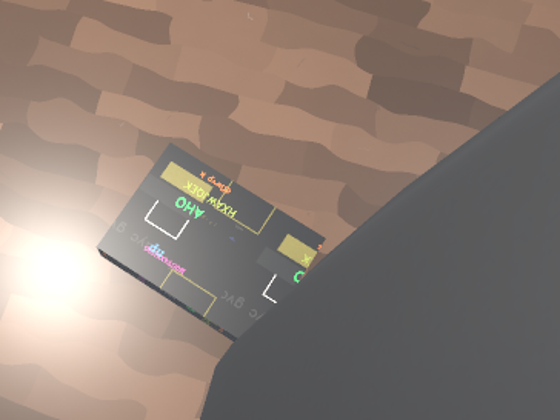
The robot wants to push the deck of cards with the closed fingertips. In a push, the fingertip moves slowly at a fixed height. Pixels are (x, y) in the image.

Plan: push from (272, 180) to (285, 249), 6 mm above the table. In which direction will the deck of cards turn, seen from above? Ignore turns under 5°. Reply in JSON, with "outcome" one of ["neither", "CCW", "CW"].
{"outcome": "CW"}
